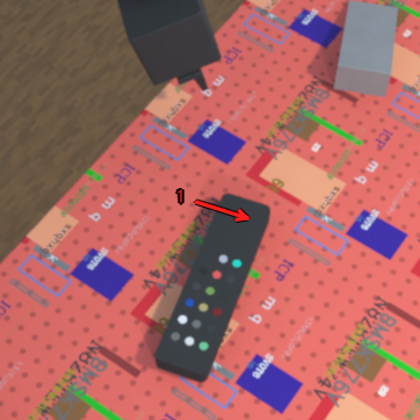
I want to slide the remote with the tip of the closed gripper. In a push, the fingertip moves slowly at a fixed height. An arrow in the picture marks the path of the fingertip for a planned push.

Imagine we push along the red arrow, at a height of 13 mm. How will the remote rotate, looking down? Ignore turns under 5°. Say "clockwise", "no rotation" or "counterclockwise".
clockwise
